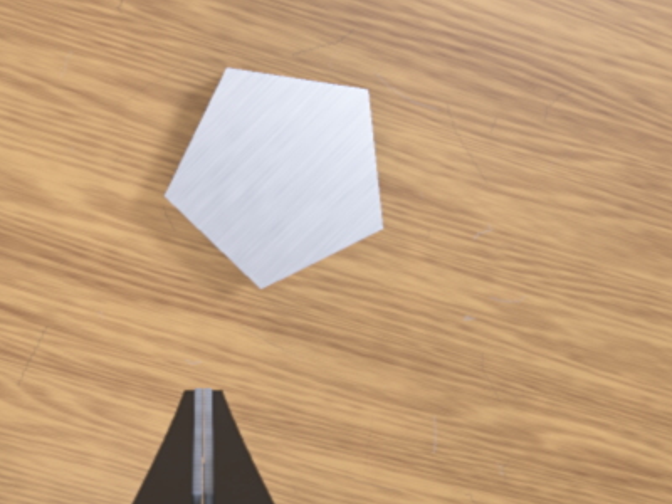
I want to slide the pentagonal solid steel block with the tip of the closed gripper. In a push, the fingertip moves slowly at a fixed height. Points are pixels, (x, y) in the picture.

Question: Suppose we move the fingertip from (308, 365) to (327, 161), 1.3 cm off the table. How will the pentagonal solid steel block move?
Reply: It slides, and turns counterclockwise by about 30° (seen from above).
